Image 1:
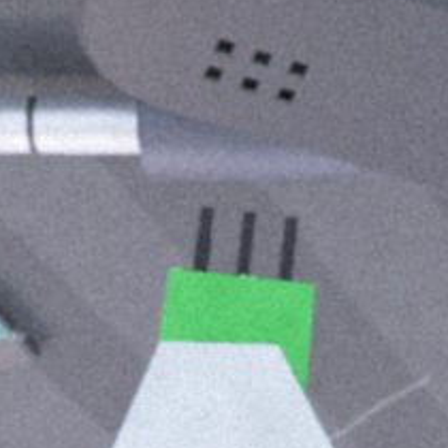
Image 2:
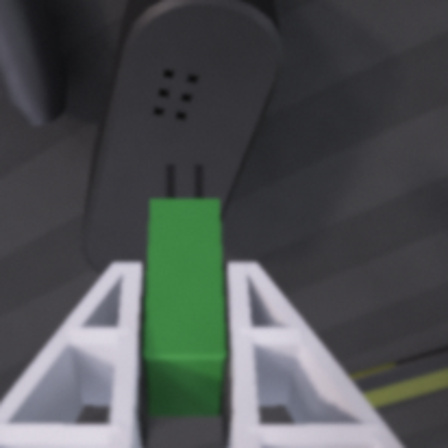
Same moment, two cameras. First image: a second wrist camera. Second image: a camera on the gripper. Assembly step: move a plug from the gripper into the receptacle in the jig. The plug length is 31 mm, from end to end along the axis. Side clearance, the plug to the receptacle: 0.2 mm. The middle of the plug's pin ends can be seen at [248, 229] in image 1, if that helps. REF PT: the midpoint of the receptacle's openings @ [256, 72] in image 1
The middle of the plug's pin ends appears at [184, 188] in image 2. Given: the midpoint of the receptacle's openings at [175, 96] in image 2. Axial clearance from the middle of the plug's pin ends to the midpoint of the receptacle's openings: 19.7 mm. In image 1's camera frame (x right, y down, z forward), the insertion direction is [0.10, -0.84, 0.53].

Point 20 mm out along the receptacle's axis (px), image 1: [235, 242]
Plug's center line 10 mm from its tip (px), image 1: [236, 324]
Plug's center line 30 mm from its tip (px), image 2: [184, 380]
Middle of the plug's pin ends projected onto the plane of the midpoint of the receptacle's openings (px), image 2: [184, 101]
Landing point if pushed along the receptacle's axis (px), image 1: [267, 62]

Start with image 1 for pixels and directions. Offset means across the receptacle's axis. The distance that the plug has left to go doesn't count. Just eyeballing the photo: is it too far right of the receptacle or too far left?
It's too far right.

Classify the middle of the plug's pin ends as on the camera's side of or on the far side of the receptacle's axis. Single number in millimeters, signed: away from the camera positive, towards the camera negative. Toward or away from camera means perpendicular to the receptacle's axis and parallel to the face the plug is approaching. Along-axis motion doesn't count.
-1

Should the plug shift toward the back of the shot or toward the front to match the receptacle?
Toward the back

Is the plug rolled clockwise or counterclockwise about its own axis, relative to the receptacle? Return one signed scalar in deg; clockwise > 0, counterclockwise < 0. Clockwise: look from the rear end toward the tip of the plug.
-14

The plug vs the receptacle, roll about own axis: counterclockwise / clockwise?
Counterclockwise

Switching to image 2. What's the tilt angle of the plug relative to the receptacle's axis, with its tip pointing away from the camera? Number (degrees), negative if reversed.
0
